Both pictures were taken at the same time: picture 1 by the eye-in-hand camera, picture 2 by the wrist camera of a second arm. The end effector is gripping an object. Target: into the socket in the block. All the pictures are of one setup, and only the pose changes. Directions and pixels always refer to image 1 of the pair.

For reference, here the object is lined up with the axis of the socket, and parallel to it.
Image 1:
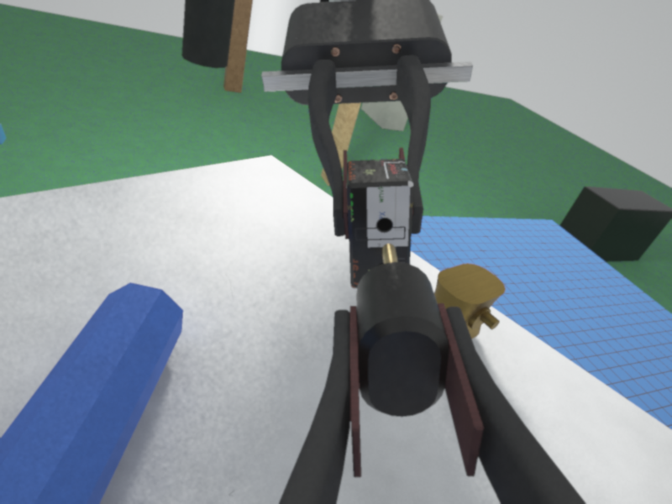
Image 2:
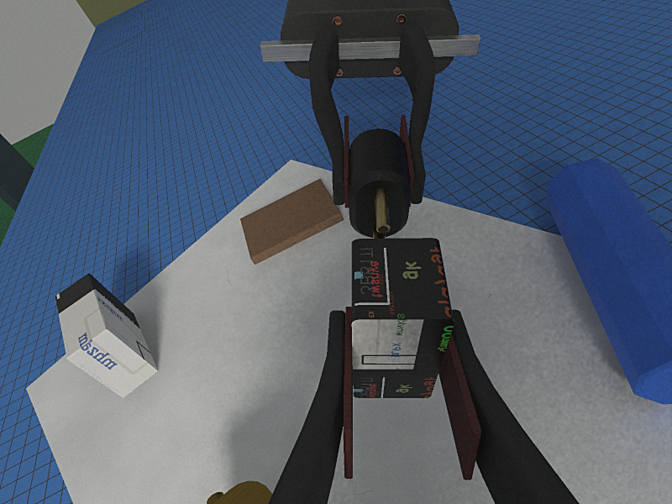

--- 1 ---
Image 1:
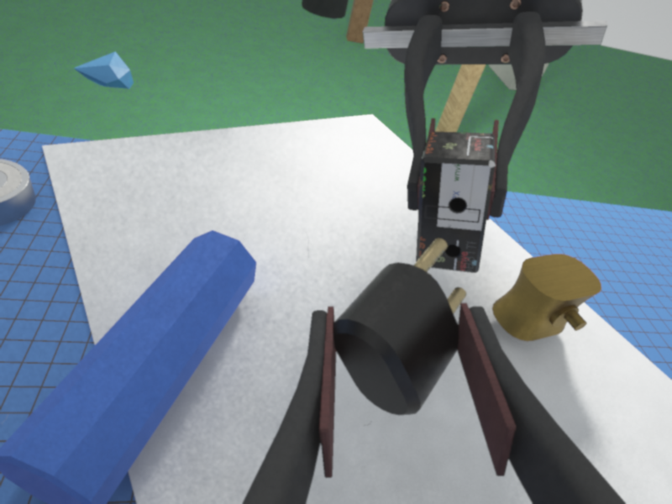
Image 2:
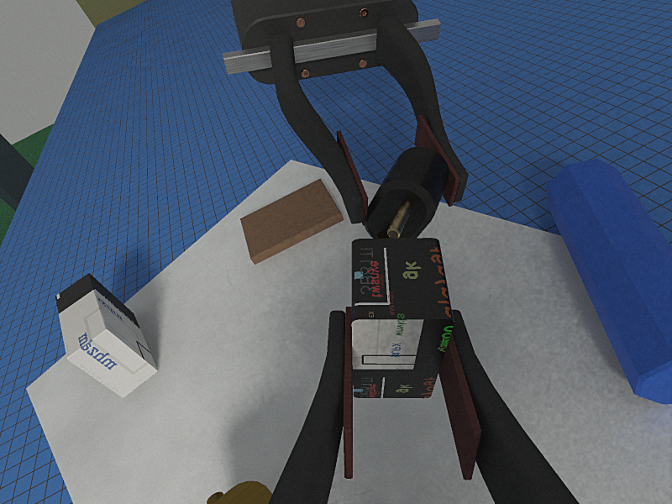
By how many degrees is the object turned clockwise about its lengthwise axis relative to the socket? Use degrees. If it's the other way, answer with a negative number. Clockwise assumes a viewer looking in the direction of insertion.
-24
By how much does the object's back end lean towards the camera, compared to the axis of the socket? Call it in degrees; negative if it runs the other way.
-7
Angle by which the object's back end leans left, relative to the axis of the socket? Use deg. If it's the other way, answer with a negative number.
+21
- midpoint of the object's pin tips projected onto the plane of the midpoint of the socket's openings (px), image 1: [455, 236]
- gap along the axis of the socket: 19 mm

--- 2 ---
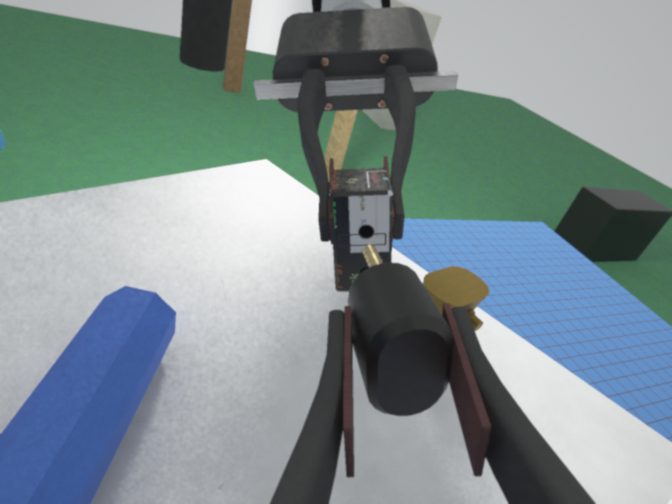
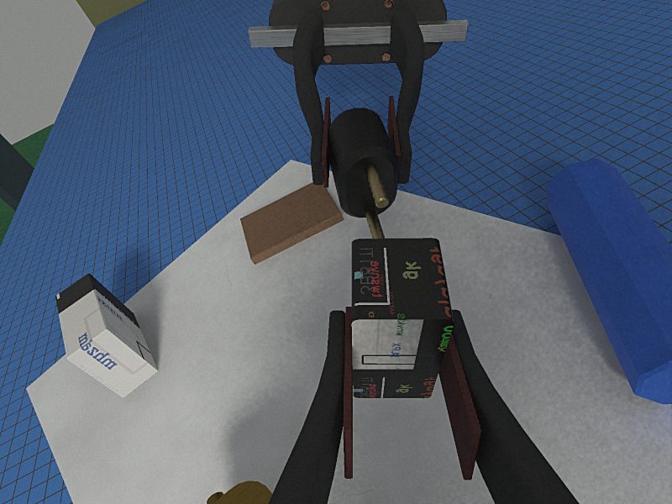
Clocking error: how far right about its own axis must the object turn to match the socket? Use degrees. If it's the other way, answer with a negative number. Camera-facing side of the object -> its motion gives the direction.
0
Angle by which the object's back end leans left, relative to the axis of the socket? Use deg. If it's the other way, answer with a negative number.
-10
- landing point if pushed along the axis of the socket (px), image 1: [366, 241]
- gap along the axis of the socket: 23 mm

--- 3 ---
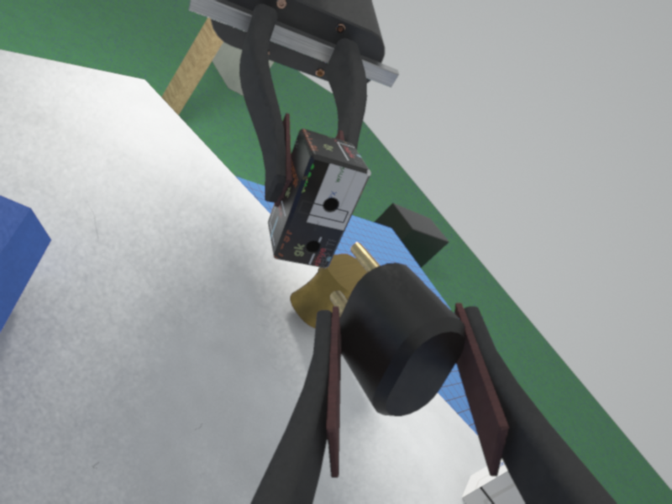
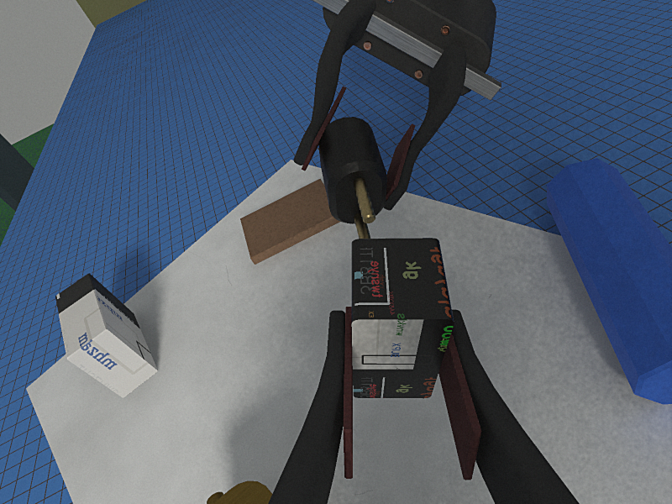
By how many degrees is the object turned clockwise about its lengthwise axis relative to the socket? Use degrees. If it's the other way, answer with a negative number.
+1
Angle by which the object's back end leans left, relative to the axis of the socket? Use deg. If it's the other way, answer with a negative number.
-11
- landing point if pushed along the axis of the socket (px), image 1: [330, 232]
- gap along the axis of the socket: 24 mm

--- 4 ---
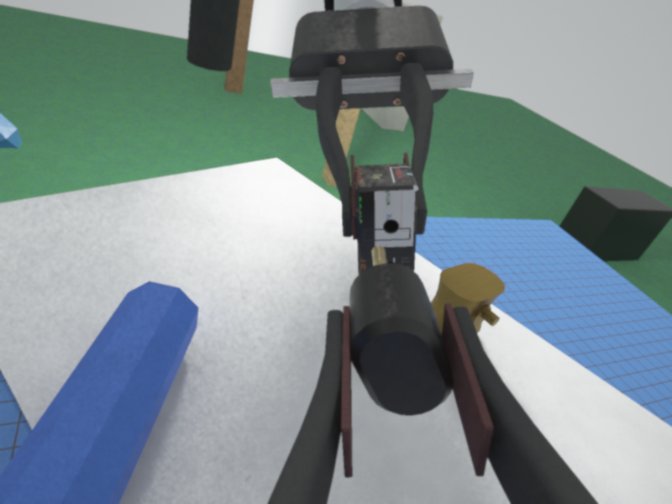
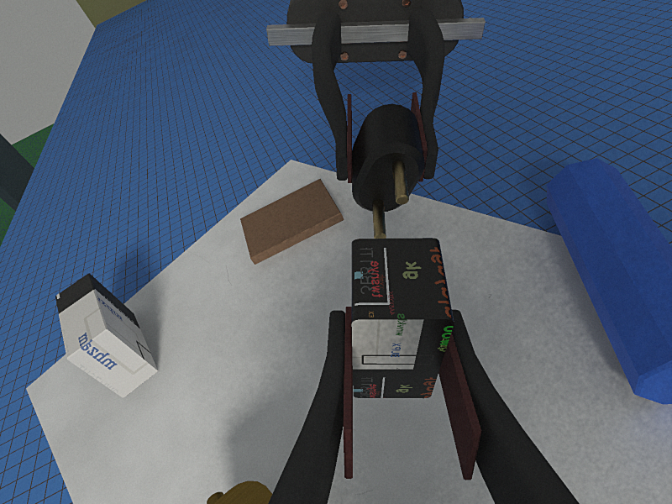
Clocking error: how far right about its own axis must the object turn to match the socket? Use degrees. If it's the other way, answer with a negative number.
+20
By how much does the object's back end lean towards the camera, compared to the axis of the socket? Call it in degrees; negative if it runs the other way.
0
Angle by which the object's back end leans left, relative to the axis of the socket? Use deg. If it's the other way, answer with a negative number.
0
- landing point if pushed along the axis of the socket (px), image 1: [382, 237]
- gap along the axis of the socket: 26 mm
